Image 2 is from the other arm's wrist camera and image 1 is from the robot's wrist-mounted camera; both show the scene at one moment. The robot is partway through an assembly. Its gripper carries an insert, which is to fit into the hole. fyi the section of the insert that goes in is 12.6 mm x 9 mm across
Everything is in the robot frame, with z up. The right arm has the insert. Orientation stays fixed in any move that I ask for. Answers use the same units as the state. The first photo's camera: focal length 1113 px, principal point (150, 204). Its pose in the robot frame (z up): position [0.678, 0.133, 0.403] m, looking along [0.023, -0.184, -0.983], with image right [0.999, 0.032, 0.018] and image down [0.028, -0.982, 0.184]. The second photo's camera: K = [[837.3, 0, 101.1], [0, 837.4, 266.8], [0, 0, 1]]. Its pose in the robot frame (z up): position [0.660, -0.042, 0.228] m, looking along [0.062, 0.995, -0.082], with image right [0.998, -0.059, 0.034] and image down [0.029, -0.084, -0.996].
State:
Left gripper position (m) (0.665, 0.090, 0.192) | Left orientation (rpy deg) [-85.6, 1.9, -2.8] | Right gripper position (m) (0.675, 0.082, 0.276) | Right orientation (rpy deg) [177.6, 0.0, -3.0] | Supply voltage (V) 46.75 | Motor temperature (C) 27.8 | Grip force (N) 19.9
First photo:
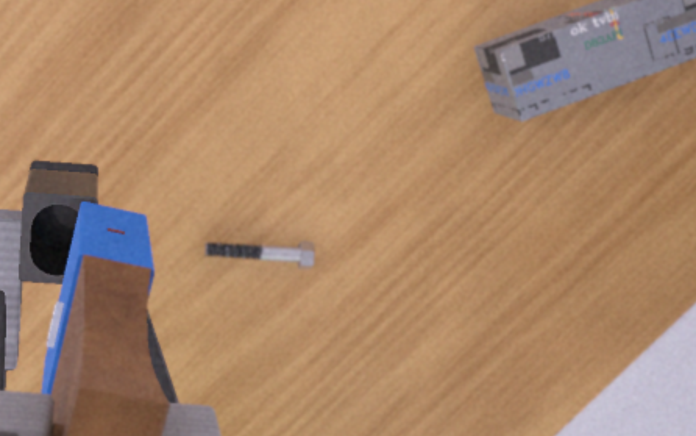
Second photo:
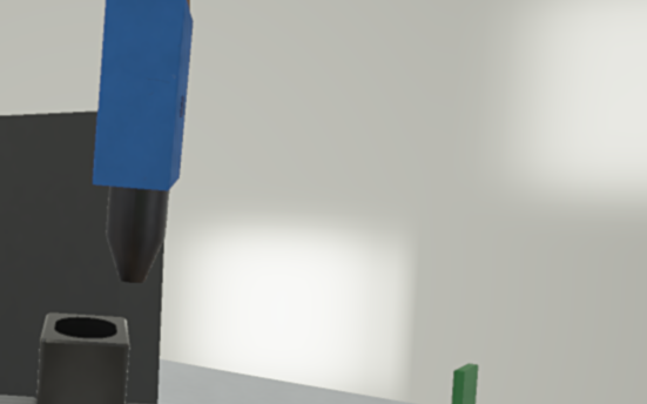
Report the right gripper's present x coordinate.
0.675
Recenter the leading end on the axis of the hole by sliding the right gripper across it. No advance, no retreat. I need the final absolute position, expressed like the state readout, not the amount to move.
(0.668, 0.082, 0.276)
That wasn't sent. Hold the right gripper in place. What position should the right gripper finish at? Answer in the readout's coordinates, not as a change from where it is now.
(0.675, 0.082, 0.276)
